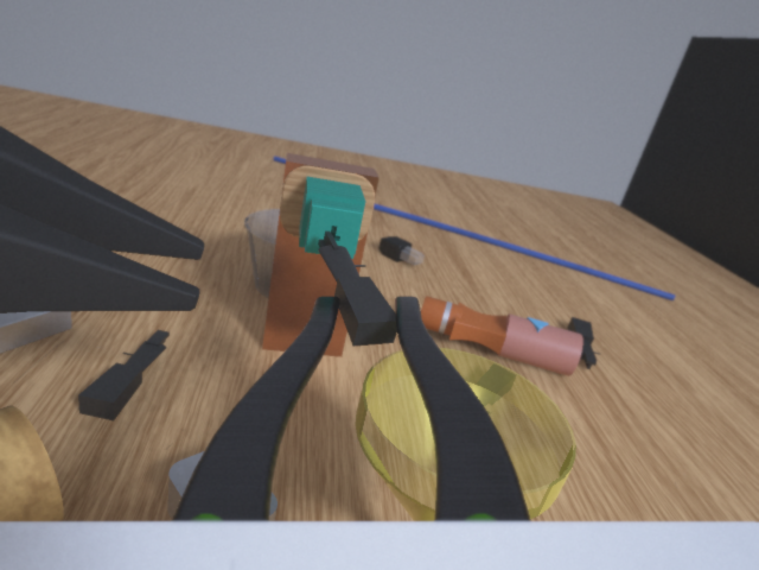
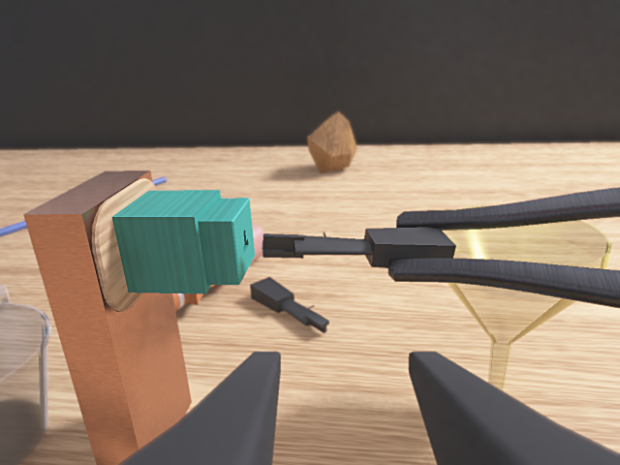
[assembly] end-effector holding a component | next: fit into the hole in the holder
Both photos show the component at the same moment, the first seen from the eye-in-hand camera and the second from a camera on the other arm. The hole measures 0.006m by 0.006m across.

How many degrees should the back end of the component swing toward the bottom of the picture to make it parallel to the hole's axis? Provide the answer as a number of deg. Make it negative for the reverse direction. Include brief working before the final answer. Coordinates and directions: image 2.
Tip at [262, 243]
50 mm back along its center line: [425, 248]
If it were straight, that would be at [439, 245]
The difference has a component of 4.1 px toward the bottom of the picture
At about 3.43 px/mm, that's 4.1 / 3.43 = 1.2 mm
Its back end leans asin(1.2 / 50) = 1° that way, so its tip points toward the top of the picture
So: -1

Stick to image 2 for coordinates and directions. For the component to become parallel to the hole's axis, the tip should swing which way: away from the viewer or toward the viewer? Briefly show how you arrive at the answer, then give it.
If it were straight, the component would be seen about 77° from end-on
It's seen about 94° from end-on
Its back end leans 94 - 77 = 17° away from the viewer, so its tip points toward the viewer
So: away

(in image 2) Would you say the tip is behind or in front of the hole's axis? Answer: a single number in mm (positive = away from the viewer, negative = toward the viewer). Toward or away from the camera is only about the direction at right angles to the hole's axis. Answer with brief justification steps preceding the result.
Image 2: tip at [262, 243], hole at [245, 239]
Image 1: tip at [326, 237], hole at [333, 233]
Let g be the gap along the axis, d the offset away from image 2's camera, and s the offset downward in image 2
s ≈ 1.1 mm
In image 2 it looks 5.0 mm out along the axis: 0.97 g + 0.26 d = 5.0
In image 1 it looks -2.9 mm across the axis (right is positive): 0.75 d - 0.66 s = -2.9
Solving: g = 5.9 mm, d = -2.9 mm
So: -2.9
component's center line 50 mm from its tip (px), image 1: [370, 320]
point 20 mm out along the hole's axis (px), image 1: [336, 253]
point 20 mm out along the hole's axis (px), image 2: [312, 240]
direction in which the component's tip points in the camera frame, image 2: [-0.99, -0.03, -0.17]
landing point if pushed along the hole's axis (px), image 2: [242, 243]
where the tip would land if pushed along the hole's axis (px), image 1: [325, 231]
